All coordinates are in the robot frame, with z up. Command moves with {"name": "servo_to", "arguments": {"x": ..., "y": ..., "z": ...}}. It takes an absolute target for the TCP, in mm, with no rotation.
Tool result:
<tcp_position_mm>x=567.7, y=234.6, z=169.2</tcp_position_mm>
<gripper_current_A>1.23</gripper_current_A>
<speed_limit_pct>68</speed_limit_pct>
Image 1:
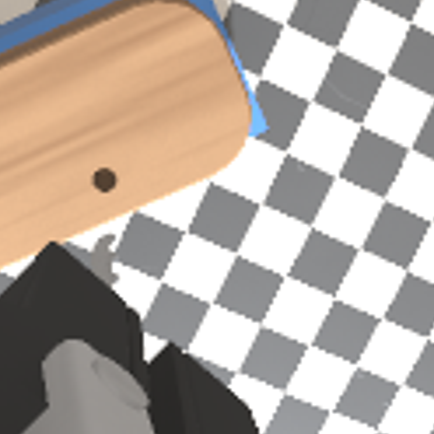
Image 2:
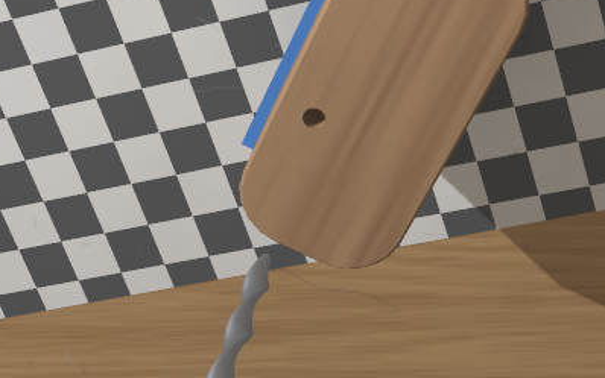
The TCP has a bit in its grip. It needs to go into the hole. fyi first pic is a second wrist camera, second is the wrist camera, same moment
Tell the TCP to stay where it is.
{"name": "servo_to", "arguments": {"x": 567.7, "y": 234.6, "z": 169.2}}
